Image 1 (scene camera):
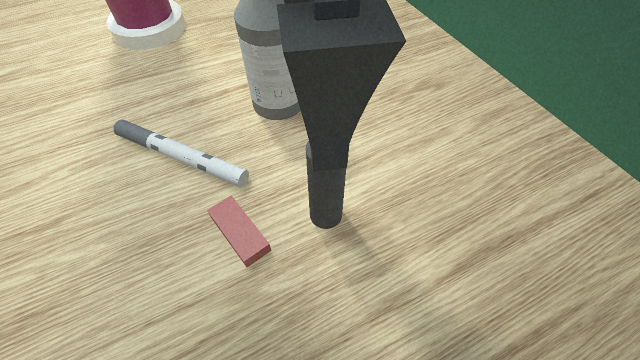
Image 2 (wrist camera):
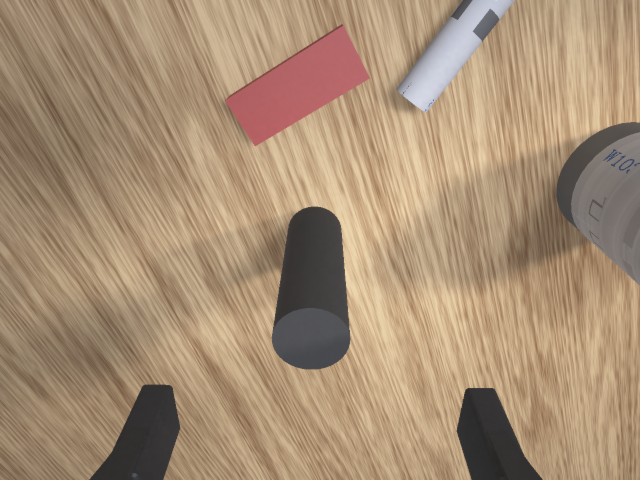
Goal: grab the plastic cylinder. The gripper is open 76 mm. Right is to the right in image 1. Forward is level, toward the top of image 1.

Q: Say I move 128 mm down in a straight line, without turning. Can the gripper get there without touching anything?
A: No
